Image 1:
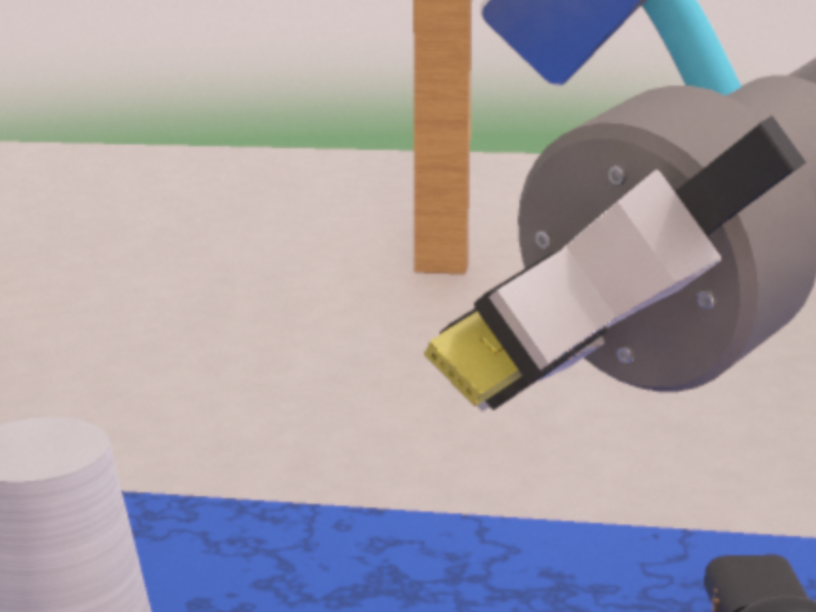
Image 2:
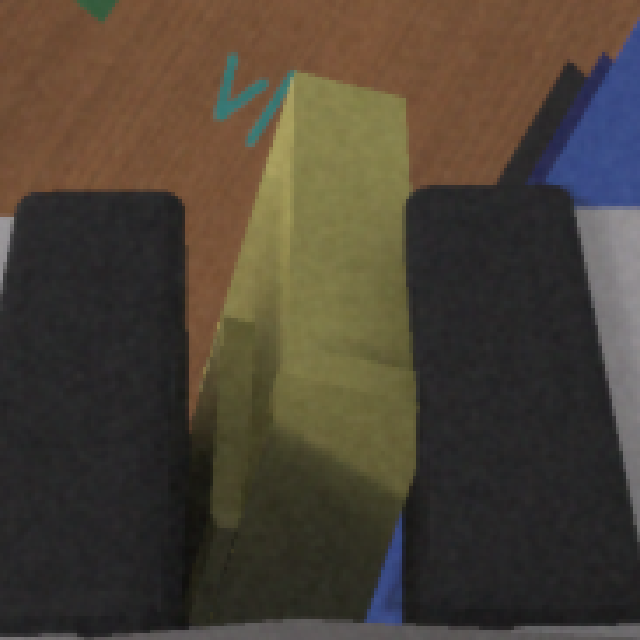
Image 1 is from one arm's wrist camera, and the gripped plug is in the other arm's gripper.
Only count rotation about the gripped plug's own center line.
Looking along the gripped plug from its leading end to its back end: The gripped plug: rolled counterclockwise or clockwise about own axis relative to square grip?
Counterclockwise
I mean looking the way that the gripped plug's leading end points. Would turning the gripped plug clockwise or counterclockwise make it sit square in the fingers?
Counterclockwise
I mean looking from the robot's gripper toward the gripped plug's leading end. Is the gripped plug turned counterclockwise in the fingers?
No
